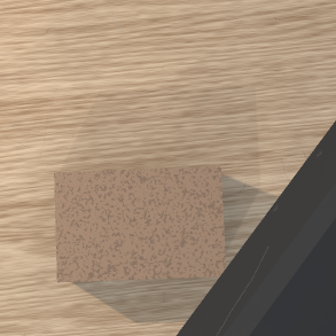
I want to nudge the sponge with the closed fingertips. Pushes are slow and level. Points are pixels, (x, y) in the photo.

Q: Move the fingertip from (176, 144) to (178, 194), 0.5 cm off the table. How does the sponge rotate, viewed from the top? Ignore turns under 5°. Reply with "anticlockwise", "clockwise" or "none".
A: clockwise
